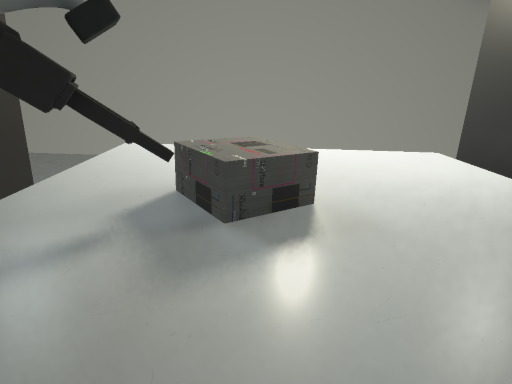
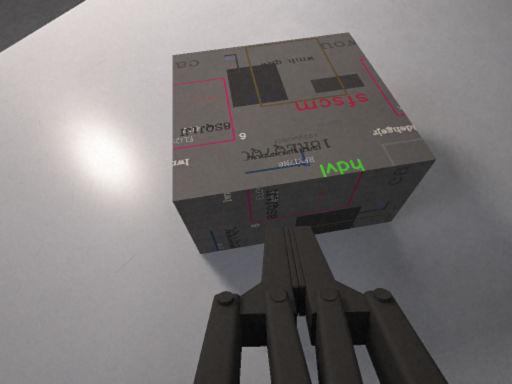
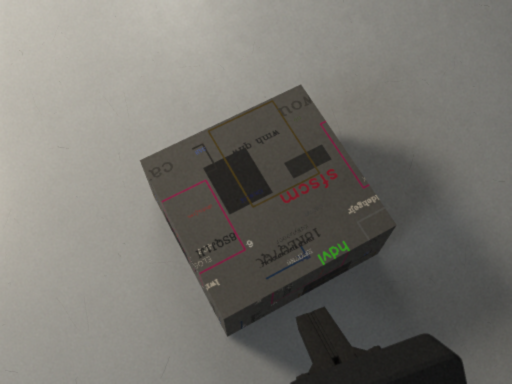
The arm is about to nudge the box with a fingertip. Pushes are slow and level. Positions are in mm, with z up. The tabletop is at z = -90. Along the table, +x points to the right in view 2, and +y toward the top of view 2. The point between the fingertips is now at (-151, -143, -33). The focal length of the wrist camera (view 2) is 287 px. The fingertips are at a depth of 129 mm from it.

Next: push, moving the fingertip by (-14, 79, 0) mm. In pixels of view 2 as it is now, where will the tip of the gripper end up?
(256, 120)

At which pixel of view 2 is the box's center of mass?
(279, 136)

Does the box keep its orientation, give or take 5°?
No
